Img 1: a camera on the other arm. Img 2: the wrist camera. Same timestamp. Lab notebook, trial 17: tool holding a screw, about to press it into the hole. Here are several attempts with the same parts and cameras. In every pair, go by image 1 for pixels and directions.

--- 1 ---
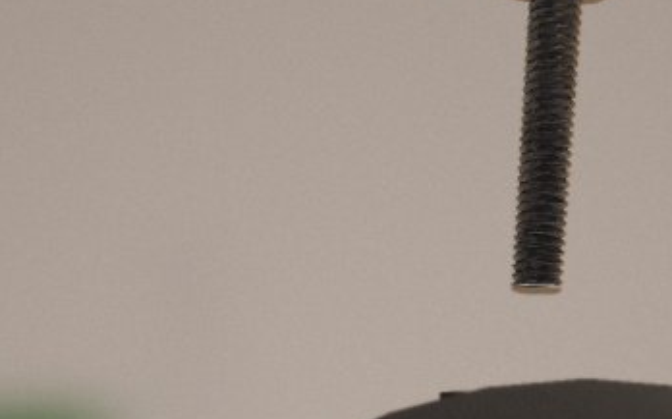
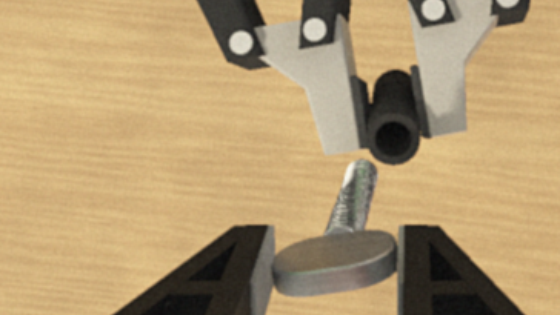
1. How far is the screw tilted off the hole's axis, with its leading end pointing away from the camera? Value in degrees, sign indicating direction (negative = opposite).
0
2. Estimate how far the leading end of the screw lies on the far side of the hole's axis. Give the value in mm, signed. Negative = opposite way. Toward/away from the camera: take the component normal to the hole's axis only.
2.6
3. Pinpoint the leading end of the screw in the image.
[536, 291]
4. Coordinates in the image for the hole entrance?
[485, 392]

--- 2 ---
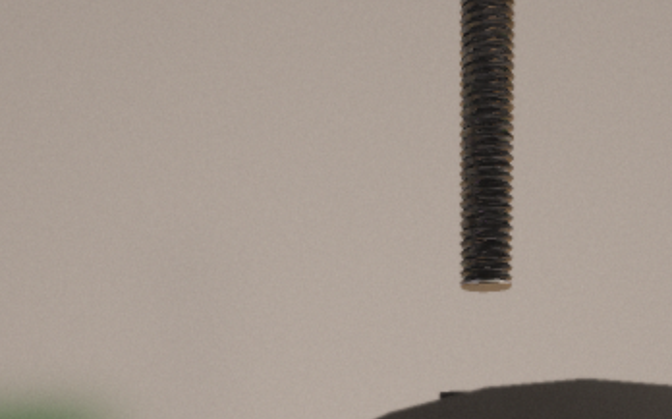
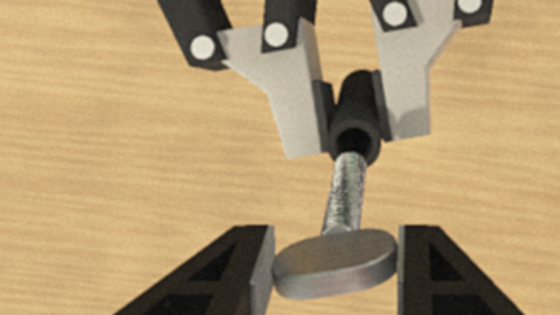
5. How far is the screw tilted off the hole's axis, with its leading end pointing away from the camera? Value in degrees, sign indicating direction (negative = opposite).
0
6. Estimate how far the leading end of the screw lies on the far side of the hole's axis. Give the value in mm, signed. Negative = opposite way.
0.0
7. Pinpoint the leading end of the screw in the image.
[486, 288]
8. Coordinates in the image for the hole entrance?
[485, 392]

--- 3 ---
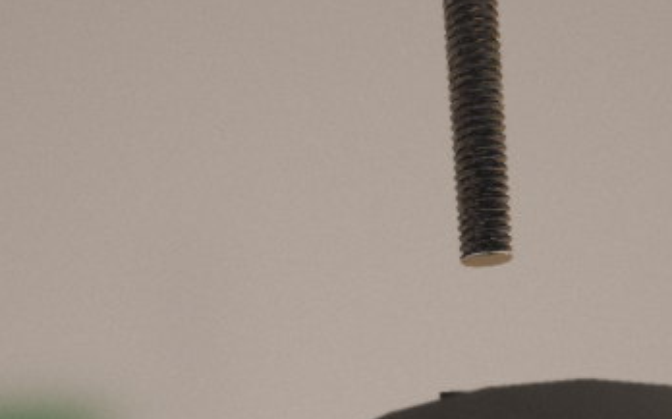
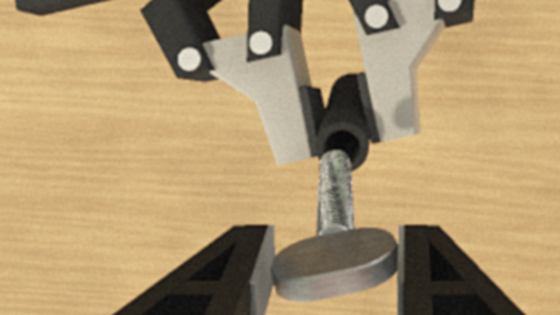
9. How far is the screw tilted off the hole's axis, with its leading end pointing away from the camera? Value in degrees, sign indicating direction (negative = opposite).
-1
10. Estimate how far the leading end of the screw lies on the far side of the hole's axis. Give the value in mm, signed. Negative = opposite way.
-1.8
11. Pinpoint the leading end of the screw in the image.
[486, 261]
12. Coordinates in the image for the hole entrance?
[485, 392]

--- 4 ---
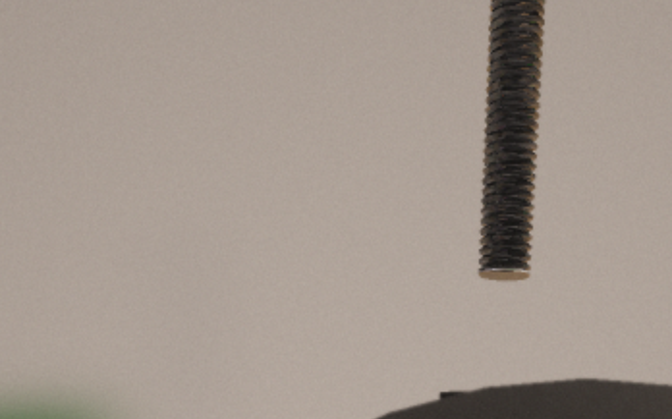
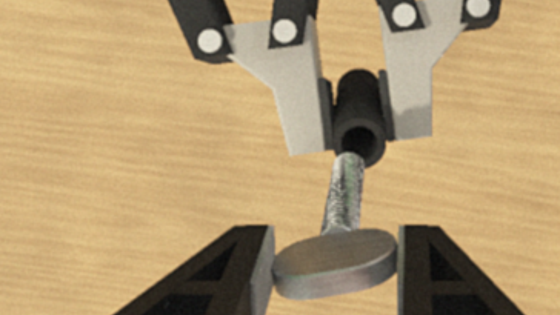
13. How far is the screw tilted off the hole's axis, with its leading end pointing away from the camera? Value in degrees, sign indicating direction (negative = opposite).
0
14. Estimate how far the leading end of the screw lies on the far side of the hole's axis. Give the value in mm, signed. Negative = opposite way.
-0.2
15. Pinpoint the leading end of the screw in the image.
[504, 276]
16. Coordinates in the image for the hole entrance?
[485, 392]
